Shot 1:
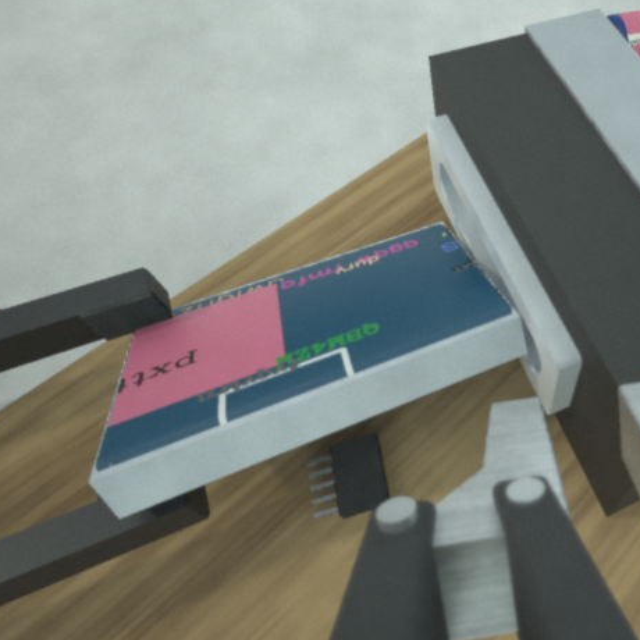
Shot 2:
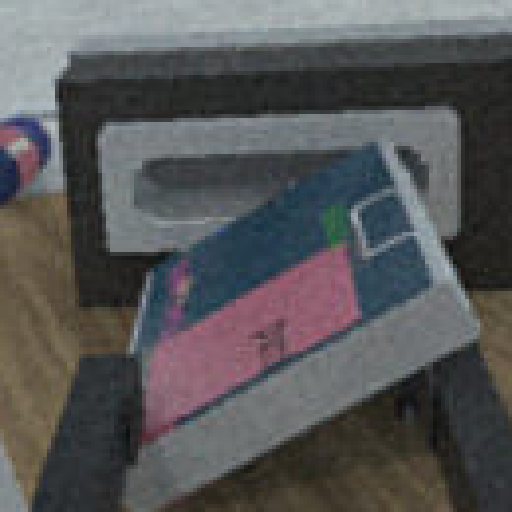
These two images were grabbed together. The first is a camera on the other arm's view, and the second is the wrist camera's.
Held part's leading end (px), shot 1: (478, 277)
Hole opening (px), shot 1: (484, 261)
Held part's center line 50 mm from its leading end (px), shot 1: (297, 341)
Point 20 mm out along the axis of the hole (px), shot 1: (412, 286)
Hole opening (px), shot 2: (280, 185)
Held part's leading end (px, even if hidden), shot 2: (274, 225)
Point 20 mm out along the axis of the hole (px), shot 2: (282, 211)
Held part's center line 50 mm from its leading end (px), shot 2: (278, 309)
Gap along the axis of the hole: 1.3 mm
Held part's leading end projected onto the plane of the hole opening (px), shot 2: (274, 224)
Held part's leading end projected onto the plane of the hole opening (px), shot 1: (482, 275)
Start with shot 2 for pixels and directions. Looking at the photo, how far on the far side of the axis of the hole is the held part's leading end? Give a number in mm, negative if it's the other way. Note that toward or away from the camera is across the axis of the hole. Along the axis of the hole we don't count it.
9.5
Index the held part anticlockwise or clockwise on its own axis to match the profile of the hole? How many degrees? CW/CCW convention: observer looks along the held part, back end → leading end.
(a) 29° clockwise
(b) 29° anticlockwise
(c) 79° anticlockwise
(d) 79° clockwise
a
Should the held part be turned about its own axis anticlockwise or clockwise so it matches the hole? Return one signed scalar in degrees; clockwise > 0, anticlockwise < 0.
29
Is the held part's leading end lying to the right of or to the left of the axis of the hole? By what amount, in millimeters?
Left, 1.9 mm
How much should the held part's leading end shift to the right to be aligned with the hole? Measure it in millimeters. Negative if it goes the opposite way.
1.9
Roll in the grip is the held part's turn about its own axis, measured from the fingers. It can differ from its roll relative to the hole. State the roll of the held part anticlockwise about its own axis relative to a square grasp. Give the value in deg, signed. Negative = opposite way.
29
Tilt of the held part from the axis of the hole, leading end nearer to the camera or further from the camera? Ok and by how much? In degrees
0°
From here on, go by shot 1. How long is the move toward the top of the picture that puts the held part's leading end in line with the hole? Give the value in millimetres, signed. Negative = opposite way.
3.6
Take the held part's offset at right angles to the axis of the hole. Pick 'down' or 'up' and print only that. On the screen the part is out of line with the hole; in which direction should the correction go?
up
